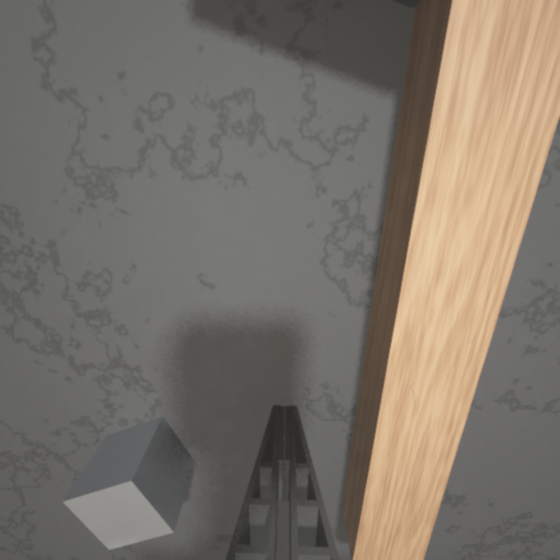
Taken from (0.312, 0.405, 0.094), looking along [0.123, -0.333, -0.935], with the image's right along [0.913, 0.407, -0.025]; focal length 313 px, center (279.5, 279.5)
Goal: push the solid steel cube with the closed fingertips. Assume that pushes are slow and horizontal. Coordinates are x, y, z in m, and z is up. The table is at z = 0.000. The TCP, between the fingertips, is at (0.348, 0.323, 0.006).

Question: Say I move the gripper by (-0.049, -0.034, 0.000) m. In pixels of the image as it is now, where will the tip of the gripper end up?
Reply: (130, 442)

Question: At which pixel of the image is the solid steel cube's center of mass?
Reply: (137, 479)

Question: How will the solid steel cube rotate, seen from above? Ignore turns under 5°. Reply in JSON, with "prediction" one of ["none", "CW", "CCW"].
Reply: {"prediction": "CCW"}

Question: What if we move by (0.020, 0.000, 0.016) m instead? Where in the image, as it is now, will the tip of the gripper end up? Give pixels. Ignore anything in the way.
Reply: (341, 484)
